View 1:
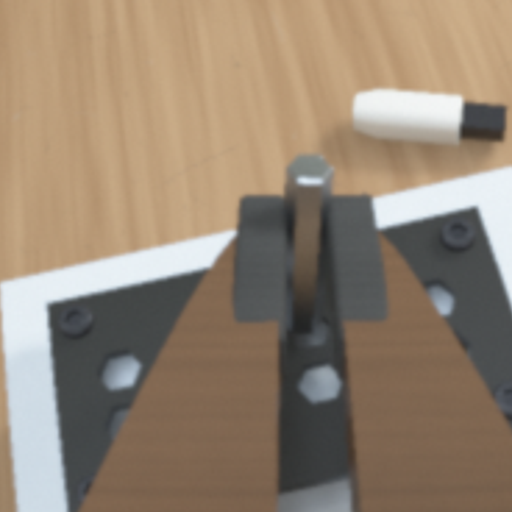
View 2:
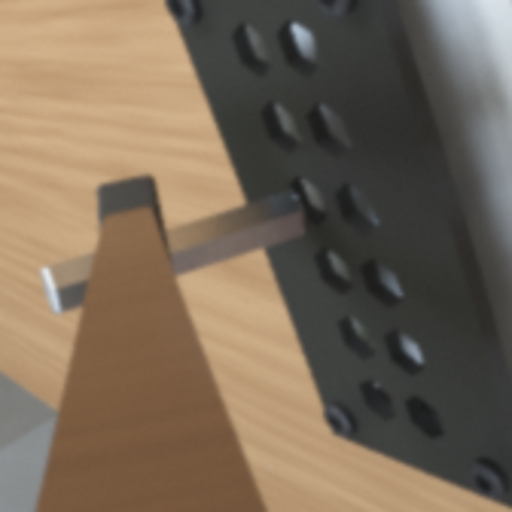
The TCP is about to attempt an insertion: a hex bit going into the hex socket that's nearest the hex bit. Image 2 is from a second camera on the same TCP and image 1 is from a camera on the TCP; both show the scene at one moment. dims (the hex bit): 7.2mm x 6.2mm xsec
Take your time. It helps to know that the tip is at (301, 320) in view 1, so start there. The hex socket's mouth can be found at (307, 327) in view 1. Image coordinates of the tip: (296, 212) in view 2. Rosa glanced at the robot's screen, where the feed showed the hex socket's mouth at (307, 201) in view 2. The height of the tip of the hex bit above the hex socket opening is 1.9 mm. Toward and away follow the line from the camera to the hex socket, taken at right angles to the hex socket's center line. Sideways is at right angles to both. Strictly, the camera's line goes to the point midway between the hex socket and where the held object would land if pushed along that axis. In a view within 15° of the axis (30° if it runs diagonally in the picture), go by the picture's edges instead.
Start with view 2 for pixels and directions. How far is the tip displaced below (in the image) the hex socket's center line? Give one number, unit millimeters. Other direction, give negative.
0.4

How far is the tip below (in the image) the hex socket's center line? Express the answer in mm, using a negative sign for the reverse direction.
0.4

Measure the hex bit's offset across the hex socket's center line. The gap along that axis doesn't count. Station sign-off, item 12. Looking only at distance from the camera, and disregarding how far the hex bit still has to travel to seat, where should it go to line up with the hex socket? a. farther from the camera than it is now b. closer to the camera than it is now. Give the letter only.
b

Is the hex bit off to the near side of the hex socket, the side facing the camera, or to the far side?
far

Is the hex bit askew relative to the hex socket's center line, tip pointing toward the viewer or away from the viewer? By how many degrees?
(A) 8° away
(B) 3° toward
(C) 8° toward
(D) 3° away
C

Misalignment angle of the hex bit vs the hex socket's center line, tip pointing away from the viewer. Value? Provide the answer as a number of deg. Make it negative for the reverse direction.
-8

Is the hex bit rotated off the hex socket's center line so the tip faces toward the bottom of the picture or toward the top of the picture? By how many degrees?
down, 14°

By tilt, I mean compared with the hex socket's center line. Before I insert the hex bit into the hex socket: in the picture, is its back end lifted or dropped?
Lifted

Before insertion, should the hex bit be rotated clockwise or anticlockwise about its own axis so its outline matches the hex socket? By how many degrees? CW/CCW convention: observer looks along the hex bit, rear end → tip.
anticlockwise, 11°

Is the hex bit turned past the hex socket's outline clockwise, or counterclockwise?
clockwise

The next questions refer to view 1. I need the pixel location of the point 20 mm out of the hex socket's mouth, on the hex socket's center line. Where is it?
(297, 274)

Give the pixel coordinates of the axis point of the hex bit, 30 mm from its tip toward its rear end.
(308, 193)

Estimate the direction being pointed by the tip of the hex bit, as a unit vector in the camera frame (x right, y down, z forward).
[0.01, 0.72, 0.69]

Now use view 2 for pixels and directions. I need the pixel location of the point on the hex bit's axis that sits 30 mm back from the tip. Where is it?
(87, 279)

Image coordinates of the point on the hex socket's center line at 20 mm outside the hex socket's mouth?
(193, 275)

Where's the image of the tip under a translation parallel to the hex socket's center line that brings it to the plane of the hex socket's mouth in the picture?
(306, 205)

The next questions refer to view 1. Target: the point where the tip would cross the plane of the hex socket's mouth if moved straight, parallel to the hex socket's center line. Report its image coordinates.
(302, 325)
